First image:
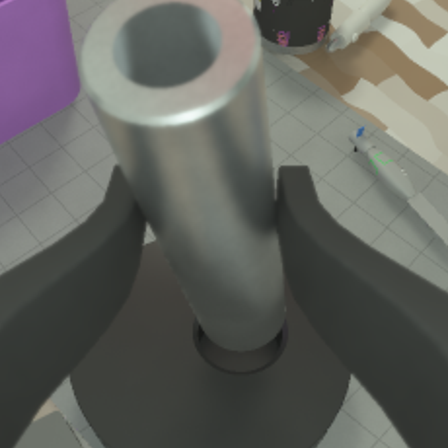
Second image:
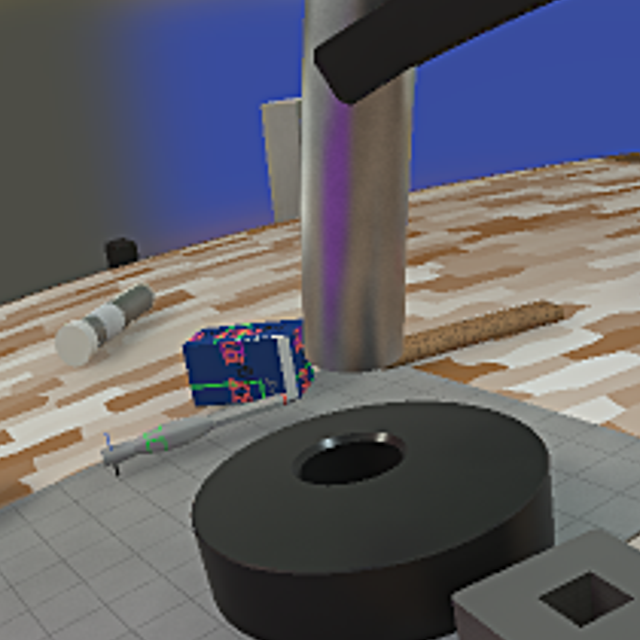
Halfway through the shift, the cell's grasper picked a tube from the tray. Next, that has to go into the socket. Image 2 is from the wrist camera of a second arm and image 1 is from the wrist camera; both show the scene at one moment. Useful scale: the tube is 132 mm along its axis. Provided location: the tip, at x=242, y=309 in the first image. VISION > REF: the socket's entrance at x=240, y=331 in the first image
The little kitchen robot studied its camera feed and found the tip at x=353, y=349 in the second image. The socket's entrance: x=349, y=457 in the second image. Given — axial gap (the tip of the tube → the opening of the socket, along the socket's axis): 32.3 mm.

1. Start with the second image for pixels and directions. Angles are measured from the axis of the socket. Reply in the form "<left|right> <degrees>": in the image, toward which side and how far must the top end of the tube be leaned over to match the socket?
left 7
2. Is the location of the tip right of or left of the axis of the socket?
right
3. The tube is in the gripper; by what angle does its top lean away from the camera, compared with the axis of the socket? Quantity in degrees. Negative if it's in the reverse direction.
-9
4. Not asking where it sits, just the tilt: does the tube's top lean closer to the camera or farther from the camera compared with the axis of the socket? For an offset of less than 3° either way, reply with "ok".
closer
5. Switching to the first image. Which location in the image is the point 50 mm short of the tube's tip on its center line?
x=225, y=253
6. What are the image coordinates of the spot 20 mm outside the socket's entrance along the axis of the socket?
x=242, y=308
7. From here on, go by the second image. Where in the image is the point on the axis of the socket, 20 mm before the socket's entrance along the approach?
x=338, y=392
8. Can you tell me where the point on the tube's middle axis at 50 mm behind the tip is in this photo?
x=355, y=171
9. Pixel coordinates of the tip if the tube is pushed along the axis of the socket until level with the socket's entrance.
x=370, y=456
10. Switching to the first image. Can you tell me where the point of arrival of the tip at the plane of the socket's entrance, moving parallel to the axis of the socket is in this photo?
x=238, y=347
